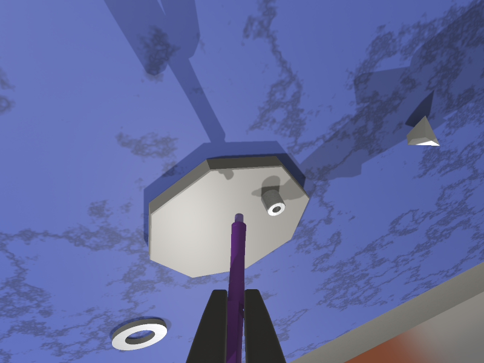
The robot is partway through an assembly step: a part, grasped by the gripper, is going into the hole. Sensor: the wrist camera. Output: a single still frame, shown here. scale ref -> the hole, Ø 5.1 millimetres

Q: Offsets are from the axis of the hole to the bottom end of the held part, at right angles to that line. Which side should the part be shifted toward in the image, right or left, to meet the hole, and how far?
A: Right, 19.5 mm
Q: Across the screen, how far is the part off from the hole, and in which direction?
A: 19.5 mm to the left
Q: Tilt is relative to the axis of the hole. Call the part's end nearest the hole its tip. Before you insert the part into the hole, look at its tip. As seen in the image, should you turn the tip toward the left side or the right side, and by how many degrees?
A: The left side, 18.8 degrees
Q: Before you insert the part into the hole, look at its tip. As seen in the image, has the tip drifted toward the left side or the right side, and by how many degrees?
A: The right side, 18.8 degrees
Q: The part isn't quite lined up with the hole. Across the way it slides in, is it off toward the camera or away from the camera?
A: toward
